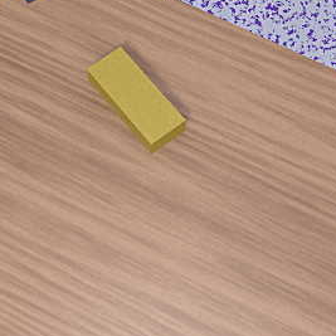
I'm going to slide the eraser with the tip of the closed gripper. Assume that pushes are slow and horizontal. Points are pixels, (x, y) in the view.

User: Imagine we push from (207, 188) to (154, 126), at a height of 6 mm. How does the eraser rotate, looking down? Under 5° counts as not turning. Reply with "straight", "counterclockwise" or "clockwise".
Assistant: straight
